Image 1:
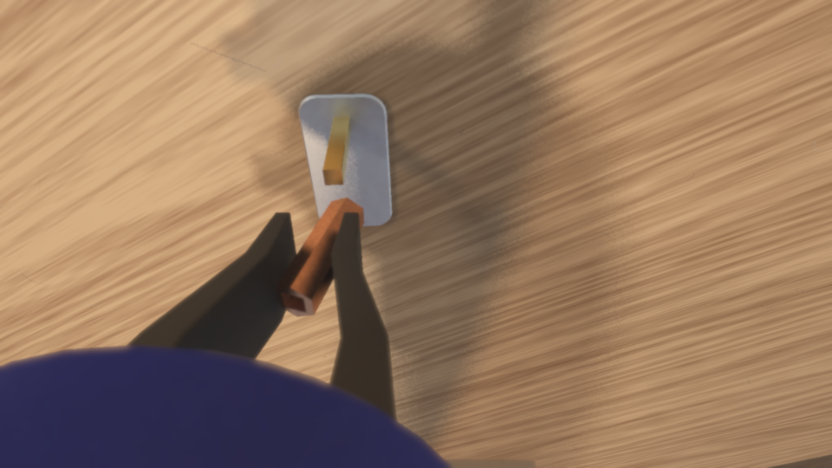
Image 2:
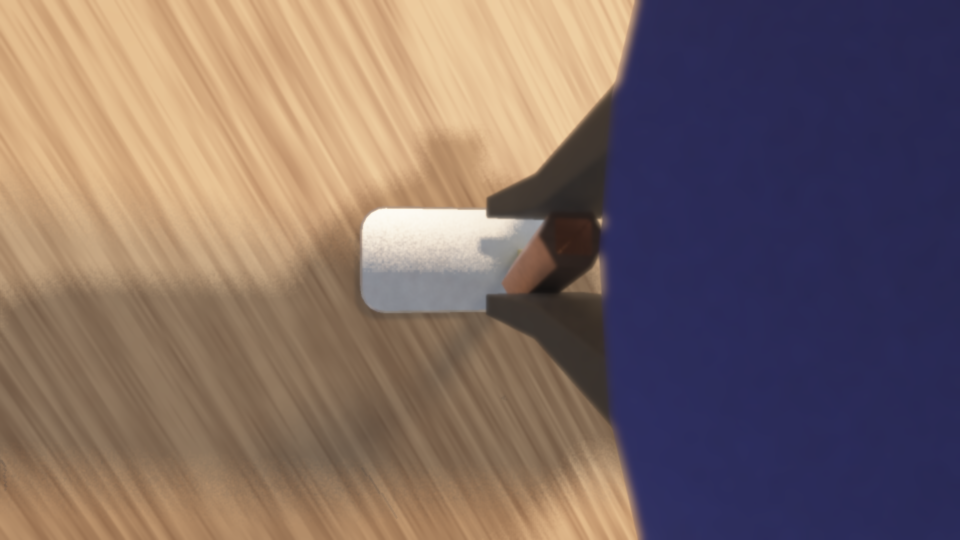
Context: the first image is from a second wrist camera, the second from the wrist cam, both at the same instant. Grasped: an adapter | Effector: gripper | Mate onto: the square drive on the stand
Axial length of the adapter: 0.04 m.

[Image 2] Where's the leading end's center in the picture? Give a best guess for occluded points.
(527, 284)
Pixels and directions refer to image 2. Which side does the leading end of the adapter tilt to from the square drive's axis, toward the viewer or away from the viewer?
away
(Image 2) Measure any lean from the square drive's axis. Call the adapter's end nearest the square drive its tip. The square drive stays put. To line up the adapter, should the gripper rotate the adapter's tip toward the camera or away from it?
Rotate the tip 6° toward the camera.
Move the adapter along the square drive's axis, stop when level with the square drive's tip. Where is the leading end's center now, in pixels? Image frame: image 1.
(349, 199)
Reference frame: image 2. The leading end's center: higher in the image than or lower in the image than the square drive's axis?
lower
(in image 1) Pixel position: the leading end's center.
(348, 211)
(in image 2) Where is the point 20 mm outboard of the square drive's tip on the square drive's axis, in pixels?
(582, 269)
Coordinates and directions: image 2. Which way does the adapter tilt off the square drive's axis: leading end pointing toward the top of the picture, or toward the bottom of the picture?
down
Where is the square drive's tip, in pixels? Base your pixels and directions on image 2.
(557, 265)
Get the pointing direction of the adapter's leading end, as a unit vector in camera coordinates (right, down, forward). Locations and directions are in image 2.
[-0.13, 0.24, 0.96]
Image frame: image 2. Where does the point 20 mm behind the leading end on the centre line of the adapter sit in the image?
(546, 264)
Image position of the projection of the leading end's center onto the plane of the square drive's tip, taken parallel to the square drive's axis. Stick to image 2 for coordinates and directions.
(521, 282)
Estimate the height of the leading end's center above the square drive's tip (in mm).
6
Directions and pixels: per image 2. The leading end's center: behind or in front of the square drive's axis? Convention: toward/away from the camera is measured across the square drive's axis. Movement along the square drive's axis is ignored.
in front
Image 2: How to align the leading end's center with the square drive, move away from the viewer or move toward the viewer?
away
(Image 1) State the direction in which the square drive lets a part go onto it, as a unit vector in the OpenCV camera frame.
[-0.03, -0.67, 0.74]
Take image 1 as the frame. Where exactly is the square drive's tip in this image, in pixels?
(333, 177)
